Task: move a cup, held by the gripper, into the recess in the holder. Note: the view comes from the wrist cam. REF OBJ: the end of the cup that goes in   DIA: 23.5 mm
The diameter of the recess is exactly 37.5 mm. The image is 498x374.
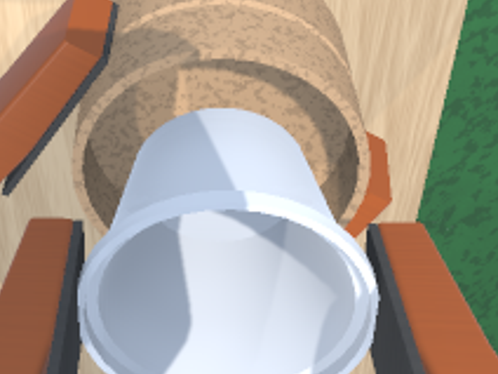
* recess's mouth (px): x=219, y=173
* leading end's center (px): x=219, y=177
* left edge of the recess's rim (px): x=83, y=178
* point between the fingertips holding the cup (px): x=223, y=265
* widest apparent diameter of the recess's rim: 276 px
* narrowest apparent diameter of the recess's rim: 212 px
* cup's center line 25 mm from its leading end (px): x=226, y=317
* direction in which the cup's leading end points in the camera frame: [0.05, -0.56, 0.83]
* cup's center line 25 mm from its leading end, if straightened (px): x=226, y=317
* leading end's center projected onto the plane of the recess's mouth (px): x=219, y=173
